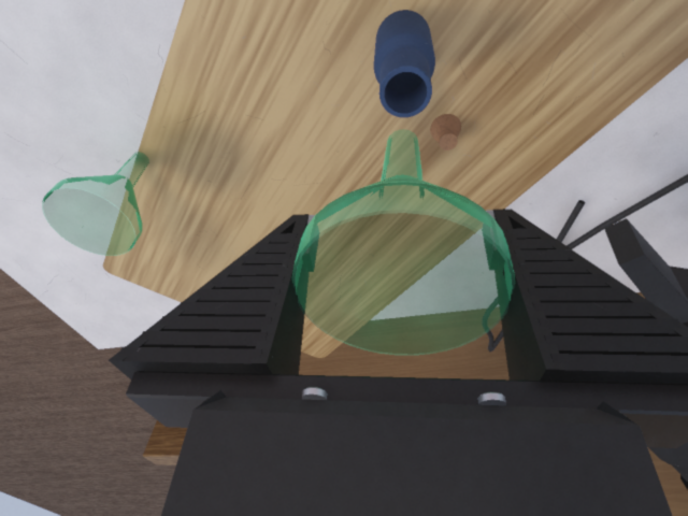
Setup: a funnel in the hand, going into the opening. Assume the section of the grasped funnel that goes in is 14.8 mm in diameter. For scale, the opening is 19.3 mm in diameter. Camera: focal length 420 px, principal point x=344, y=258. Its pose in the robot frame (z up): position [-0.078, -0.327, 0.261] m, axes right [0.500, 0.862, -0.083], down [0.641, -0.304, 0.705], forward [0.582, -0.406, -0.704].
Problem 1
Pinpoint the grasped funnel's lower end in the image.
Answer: x=402, y=143

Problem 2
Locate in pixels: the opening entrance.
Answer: x=405, y=93

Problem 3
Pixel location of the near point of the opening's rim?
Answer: x=404, y=71

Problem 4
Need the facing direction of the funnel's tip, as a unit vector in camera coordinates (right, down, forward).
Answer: [0.11, -0.71, 0.70]

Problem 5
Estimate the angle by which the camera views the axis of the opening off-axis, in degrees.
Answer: 24

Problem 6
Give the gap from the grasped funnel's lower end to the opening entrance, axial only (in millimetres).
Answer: 44.7

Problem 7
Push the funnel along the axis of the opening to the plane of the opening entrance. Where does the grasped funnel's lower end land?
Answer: x=401, y=93

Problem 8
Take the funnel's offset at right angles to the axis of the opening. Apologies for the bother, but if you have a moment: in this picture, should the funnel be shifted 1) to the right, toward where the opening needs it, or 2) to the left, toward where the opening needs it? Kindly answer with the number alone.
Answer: 1

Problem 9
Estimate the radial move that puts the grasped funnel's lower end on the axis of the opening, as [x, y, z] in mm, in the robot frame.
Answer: [1.0, 1.8, 0.0]

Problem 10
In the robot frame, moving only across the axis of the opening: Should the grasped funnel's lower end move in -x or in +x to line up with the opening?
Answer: +x

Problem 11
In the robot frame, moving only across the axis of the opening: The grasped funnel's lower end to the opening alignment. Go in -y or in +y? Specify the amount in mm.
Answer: 1.8 mm +y

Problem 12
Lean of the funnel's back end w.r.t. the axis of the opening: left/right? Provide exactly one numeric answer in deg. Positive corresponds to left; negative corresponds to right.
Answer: 1

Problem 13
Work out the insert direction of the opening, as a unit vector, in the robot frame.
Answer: [0.00, 0.00, -1.00]

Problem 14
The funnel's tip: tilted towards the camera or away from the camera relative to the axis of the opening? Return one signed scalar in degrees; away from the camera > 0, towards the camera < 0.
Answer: 0
